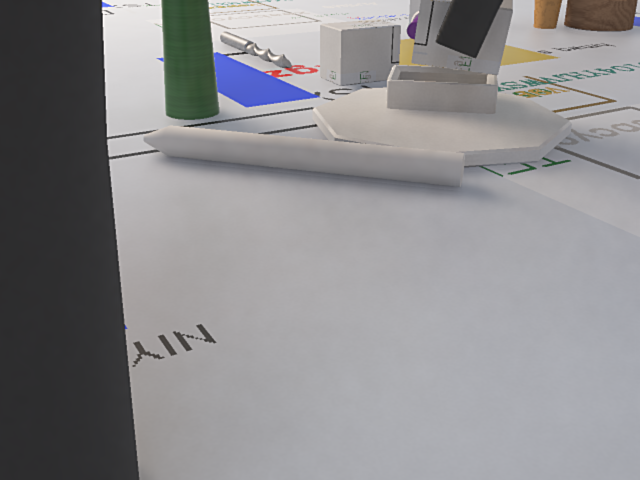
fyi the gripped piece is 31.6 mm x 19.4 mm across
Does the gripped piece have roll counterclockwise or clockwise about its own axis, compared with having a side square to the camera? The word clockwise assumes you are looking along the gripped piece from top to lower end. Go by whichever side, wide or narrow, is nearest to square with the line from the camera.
Counterclockwise
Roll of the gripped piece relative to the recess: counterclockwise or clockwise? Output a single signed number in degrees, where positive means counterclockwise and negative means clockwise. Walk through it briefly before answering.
Across its lower end, its midline runs from [414, 52] to [496, 64]
Matched to the recess, that would run from [414, 52] to [496, 64]
So it's rolled about 0°
=> 0
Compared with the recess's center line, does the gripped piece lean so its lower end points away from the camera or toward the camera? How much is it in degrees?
14 degrees away
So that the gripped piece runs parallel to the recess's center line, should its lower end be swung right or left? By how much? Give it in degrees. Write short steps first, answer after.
Lower end at [455, 58]
10 mm back along its center line: [460, 33]
If it were straight, that would be at [457, 31]
The difference has a component of 2.7 px right
At about 2.76 px/mm, that's 2.7 / 2.76 = 1.0 mm
Its top leans asin(1.0 / 10) = 6° that way, so its lower end points left
=> 6 degrees right
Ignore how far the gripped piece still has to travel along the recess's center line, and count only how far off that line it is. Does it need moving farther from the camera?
Yes.
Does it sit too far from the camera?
No.
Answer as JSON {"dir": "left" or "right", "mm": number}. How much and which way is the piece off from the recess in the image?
{"dir": "right", "mm": 4.1}
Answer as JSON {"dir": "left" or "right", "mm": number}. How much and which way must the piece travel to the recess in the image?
{"dir": "left", "mm": 4.1}
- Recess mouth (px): [443, 74]
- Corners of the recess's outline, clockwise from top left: [400, 66], [487, 70], [489, 82], [396, 78]
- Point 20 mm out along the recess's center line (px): [447, 20]
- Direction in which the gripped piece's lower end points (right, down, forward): [-0.06, 0.76, 0.64]
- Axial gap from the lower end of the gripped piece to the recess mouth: 7.4 mm
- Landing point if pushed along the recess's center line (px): [453, 78]
